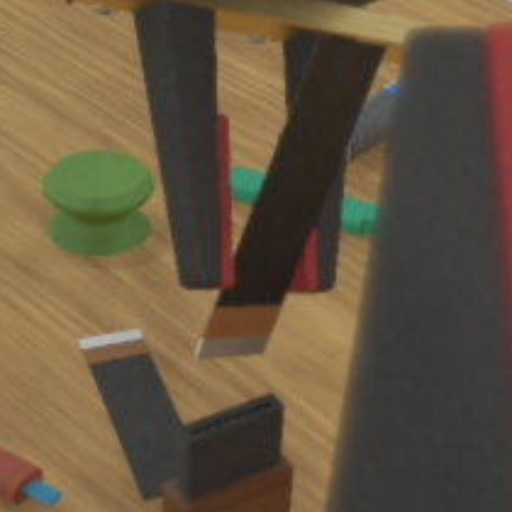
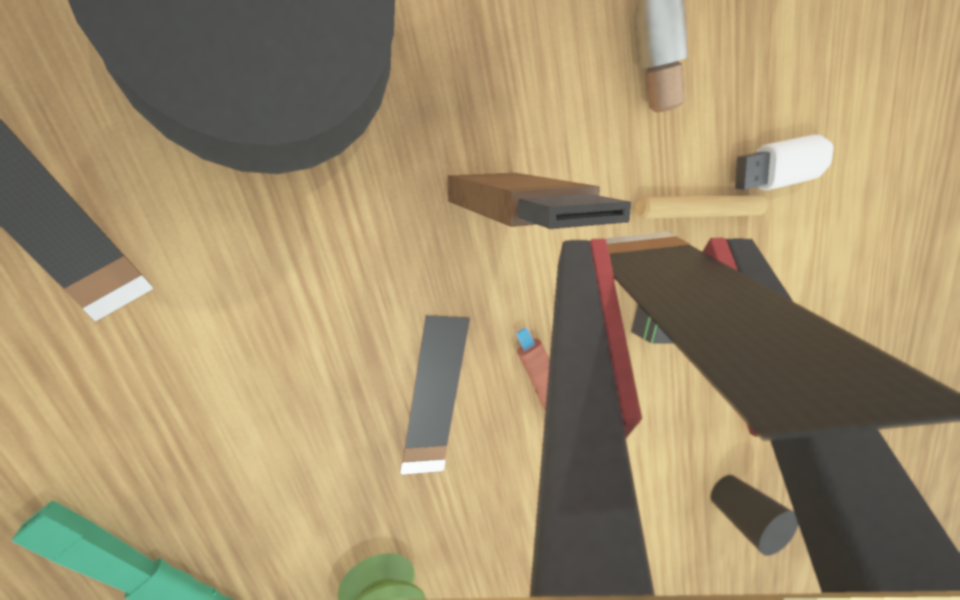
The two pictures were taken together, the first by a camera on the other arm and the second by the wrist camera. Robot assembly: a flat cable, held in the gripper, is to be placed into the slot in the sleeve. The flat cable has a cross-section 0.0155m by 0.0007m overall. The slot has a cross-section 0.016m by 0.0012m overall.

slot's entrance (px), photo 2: [591, 215]
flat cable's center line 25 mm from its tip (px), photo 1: [280, 227]
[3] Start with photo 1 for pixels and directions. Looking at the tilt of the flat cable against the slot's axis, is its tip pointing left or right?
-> left
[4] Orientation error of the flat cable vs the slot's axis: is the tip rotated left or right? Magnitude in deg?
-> 17° left
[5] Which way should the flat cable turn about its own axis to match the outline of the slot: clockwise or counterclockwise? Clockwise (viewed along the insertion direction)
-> clockwise
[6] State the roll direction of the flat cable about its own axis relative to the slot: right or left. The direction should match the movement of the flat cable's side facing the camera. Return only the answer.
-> right
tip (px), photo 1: [229, 355]
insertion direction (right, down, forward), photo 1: [-0.08, 0.84, 0.53]
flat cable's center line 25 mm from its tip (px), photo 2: [679, 278]
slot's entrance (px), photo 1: [231, 416]
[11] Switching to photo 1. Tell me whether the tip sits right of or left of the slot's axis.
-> left
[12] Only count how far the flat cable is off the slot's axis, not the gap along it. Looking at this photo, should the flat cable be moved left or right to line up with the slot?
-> It should be moved right.
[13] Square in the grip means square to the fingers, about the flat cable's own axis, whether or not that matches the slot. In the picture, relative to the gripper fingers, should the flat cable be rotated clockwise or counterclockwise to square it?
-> It should be rotated clockwise.
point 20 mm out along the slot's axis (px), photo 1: [236, 324]
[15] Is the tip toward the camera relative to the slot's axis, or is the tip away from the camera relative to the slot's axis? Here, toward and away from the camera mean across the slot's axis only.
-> away
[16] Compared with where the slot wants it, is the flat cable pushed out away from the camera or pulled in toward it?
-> Pushed out
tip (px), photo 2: [624, 238]
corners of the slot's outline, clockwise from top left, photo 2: [556, 214], [624, 209], [623, 215], [556, 220]
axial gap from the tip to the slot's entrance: 11.6 mm
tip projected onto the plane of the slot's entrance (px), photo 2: [588, 227]
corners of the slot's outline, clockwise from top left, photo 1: [189, 429], [269, 400], [272, 403], [193, 433]
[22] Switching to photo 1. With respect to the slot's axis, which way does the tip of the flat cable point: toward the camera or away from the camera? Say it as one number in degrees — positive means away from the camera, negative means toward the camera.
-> -12
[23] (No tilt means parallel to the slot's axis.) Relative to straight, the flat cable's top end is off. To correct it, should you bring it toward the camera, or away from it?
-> toward
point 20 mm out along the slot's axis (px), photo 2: [659, 232]
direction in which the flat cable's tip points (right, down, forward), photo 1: [-0.36, 0.88, 0.30]
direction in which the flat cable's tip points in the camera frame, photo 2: [-0.01, -0.34, 0.94]
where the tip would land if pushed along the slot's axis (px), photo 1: [226, 407]
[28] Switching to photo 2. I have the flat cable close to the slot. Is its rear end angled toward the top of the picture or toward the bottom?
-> Bottom
